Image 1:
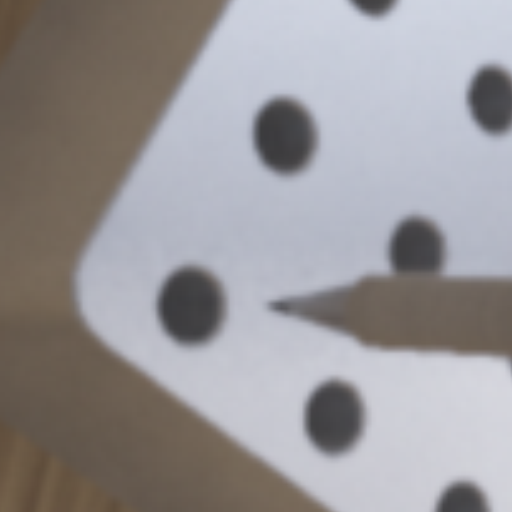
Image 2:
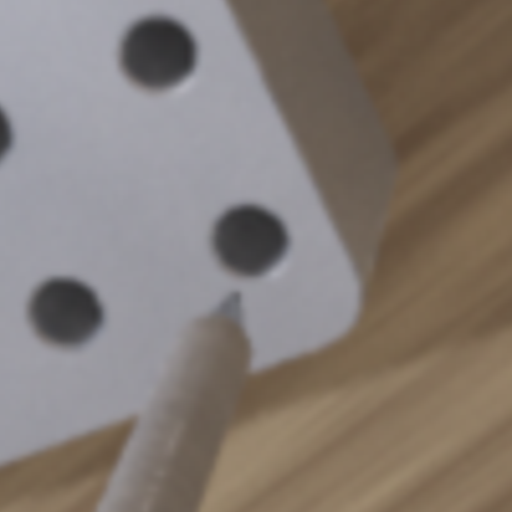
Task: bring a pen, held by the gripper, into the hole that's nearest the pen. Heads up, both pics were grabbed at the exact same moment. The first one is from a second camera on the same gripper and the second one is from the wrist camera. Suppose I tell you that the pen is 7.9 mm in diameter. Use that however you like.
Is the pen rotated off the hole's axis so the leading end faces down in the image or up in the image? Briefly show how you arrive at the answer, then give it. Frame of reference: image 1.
Leading end at [269, 306]
30 mm back along its center line: [460, 315]
If it were straight, that would be at [458, 300]
The difference has a component of 15.6 px down in the image
At about 10.13 px/mm, that's 15.6 / 10.13 = 1.5 mm
Its back end leans asin(1.5 / 30) = 3° that way, so its leading end points up in the image
Answer: up
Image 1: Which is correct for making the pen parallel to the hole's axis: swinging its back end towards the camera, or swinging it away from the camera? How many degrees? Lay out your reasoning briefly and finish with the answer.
Leading end at [269, 306]
30 mm back along its center line: [460, 315]
If it were straight, that would be at [458, 300]
The difference has a component of 2.1 px away from the camera
At about 7.62 px/mm, that's 2.1 / 7.62 = 0.3 mm
Its back end leans asin(0.3 / 30) = 1° that way, so its leading end points towards the camera
Answer: towards, 1°
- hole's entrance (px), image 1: [192, 306]
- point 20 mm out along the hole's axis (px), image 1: [304, 303]
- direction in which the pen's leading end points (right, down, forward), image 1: [-0.75, -0.04, 0.66]
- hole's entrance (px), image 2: [250, 242]
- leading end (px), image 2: [236, 294]
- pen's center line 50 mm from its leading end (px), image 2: [158, 488]
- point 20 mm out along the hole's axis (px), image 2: [222, 310]
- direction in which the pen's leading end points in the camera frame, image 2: [0.20, -0.25, 0.95]
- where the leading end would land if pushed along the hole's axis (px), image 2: [256, 244]
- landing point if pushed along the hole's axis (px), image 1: [187, 308]
